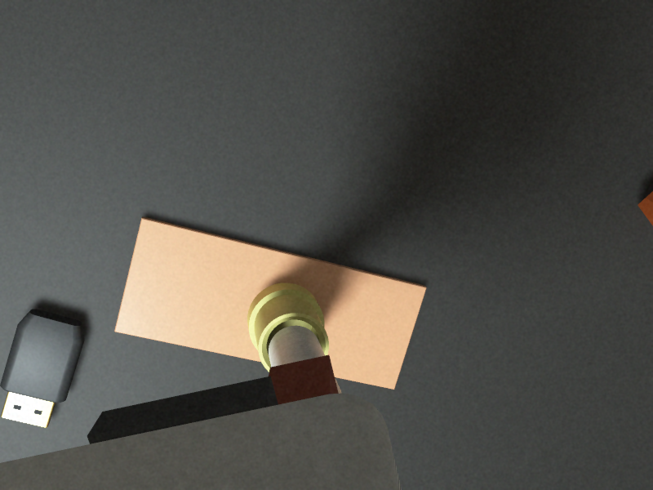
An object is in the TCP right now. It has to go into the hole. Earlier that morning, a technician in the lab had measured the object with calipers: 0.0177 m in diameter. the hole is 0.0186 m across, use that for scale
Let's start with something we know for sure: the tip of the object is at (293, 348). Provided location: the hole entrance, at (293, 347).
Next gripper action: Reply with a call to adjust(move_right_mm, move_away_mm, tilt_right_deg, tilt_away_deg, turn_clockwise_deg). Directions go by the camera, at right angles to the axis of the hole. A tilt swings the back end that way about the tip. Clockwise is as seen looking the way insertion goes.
adjust(0.2, 0.0, 0, 0, 0)
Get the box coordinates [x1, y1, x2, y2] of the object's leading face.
[272, 328, 314, 368]
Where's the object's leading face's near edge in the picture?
(287, 329)
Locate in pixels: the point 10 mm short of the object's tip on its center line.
(297, 359)
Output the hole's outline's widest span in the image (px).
54 px
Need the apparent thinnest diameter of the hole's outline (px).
50 px
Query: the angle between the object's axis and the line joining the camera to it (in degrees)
21.6°
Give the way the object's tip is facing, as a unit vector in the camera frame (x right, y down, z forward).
[-0.17, -0.21, 0.96]
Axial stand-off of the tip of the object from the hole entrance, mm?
1.4 mm
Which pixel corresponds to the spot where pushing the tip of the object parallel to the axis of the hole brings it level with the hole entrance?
(293, 347)
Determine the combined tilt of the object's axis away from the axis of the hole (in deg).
0.3°
